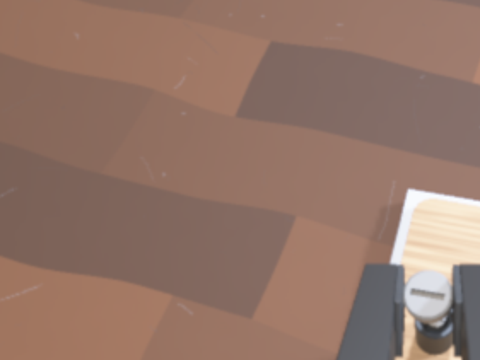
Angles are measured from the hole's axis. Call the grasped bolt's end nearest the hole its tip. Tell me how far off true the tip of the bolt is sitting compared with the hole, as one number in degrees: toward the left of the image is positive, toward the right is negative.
-4°

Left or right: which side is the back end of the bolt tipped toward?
Left

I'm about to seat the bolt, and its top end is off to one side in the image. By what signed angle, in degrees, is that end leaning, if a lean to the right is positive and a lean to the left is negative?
-4°

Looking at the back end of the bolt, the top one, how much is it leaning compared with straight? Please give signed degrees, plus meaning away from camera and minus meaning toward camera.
-8°
